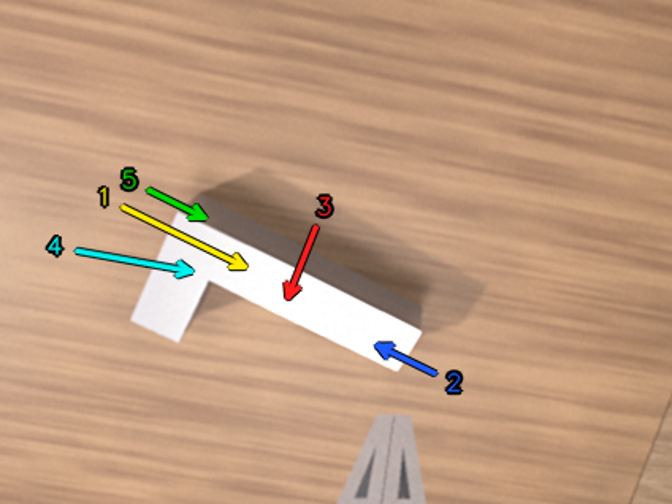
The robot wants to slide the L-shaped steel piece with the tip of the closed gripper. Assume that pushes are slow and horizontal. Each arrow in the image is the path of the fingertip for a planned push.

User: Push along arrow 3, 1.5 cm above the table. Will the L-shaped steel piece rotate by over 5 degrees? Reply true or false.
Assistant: true
